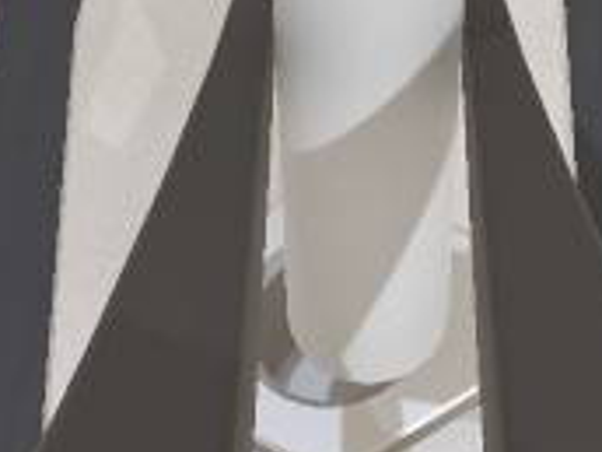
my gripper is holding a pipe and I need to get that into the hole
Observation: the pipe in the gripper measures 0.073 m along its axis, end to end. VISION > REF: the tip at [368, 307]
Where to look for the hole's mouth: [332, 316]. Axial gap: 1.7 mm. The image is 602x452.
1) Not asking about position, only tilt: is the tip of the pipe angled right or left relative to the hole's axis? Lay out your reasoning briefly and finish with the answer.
Tip at [368, 307]
30 mm back along its center line: [368, 116]
If it were straight, that would be at [332, 119]
The difference has a component of 36.2 px right
At about 13.33 px/mm, that's 36.2 / 13.33 = 2.7 mm
Its top leans asin(2.7 / 30) = 5° that way, so its tip points left
Answer: left
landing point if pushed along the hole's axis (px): [370, 317]
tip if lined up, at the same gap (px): [330, 307]
